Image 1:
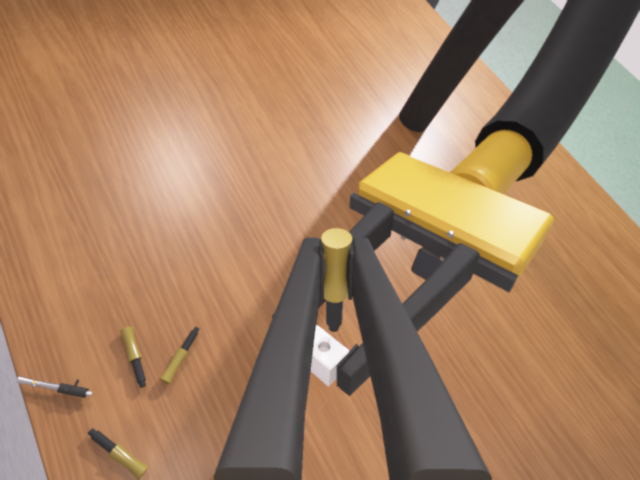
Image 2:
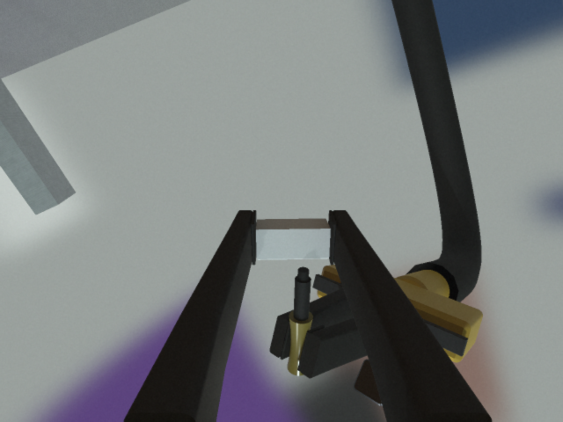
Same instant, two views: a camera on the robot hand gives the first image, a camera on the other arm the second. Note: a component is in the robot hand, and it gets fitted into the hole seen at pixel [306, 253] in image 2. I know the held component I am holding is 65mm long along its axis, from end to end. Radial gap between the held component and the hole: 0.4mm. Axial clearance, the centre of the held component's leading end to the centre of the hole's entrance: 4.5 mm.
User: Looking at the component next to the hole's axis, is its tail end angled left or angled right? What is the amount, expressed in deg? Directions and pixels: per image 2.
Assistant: 2° left
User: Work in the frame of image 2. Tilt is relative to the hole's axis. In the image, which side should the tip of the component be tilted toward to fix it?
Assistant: Left
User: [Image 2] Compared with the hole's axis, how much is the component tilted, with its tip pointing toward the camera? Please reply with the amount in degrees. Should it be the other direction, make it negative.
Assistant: 1
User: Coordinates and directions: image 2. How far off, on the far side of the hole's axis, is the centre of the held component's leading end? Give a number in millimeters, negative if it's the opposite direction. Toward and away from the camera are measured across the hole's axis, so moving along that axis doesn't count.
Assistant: -10
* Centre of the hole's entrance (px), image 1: (324, 346)
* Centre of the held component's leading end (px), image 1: (333, 327)
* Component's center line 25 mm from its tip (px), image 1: (334, 297)
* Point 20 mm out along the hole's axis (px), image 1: (325, 323)
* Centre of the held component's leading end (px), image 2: (303, 269)
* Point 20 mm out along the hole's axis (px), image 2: (305, 285)
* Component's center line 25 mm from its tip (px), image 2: (301, 309)
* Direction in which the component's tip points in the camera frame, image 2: [0.03, -0.94, -0.34]
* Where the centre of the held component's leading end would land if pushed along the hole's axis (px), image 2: (303, 261)
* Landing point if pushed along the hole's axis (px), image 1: (333, 332)
